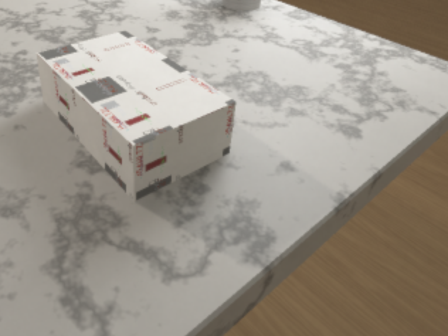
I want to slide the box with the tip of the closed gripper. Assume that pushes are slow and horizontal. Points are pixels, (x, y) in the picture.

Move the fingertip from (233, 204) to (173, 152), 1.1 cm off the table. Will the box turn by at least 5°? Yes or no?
No
